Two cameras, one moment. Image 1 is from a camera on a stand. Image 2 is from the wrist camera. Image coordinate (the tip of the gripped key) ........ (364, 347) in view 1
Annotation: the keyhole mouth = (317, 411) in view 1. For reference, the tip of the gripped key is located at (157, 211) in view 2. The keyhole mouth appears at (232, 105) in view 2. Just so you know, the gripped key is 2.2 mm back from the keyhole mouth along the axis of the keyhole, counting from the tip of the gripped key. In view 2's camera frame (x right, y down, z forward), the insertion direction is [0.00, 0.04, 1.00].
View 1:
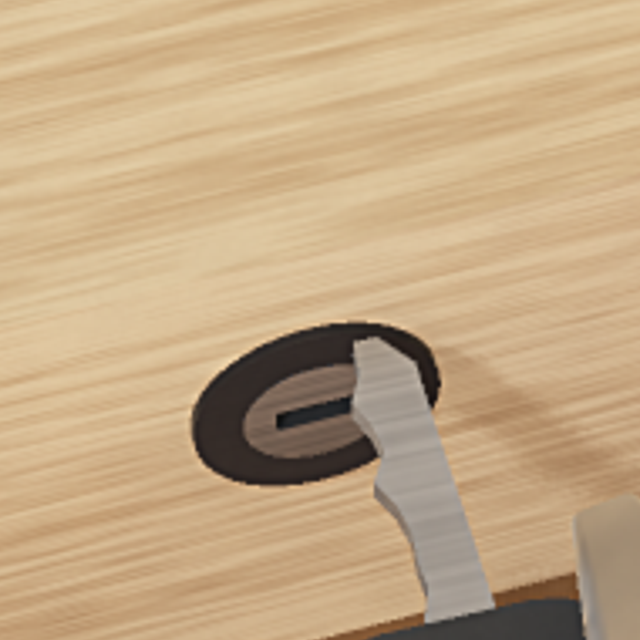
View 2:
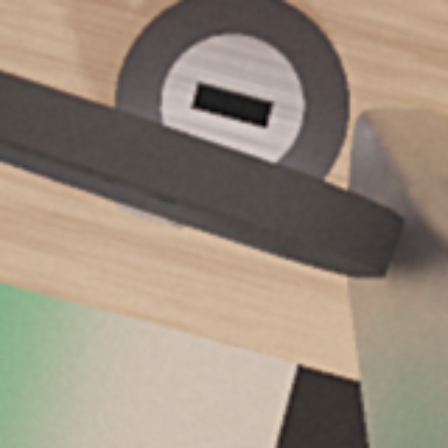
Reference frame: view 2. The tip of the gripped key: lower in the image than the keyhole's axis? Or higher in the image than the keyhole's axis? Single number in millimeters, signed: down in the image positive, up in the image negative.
9.4
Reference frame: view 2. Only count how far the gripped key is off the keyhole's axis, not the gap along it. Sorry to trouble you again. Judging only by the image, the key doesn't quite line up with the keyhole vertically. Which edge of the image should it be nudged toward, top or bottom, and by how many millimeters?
Top, 9.4 mm
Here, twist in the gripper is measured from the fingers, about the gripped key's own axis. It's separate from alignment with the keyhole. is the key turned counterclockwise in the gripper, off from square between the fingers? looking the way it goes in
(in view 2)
no
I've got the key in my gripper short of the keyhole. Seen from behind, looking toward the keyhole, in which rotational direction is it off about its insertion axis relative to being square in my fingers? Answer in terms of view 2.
Clockwise
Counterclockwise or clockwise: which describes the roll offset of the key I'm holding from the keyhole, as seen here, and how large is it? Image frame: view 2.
Clockwise, 3°.
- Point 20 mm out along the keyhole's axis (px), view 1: (381, 624)
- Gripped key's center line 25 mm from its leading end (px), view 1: (452, 622)
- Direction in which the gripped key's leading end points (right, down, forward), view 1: [-0.27, -0.71, 0.65]
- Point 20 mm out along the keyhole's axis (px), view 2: (246, 68)
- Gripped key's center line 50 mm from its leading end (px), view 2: (149, 157)
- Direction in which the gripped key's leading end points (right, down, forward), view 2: [0.00, 0.04, 1.00]
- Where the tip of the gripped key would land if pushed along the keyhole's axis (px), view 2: (157, 213)
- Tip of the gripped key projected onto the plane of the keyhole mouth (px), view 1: (357, 324)
